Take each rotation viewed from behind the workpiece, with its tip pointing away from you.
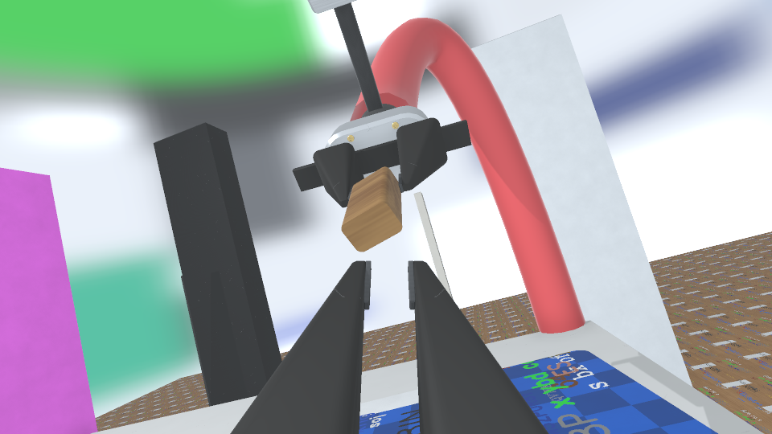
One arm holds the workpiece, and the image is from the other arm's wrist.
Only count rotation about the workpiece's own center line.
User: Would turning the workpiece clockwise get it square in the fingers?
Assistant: No

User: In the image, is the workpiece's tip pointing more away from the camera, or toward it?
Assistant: Toward
